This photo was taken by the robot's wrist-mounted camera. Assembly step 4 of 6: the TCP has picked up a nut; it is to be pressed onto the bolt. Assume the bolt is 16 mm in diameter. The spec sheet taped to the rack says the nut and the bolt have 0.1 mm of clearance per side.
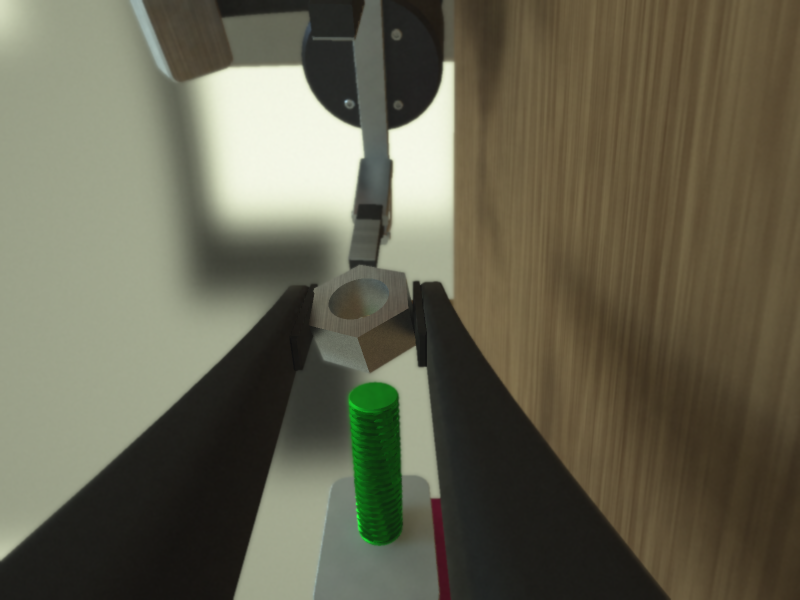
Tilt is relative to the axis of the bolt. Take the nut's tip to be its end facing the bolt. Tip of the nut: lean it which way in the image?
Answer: Left
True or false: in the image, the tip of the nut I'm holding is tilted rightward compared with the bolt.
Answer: True
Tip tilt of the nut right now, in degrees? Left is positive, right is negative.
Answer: -11°
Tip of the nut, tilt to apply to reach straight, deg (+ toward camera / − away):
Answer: 17°
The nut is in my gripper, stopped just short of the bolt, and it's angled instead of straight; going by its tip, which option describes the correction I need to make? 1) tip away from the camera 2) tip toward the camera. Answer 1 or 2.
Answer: 2
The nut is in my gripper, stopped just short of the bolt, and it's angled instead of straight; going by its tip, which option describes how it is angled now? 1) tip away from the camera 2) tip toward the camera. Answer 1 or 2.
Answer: 1
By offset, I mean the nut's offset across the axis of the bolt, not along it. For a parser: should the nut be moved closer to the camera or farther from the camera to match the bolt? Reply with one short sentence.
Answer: It should be moved farther from the camera.
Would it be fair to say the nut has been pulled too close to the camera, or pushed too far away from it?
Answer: pulled
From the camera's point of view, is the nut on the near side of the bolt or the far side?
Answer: The near side.
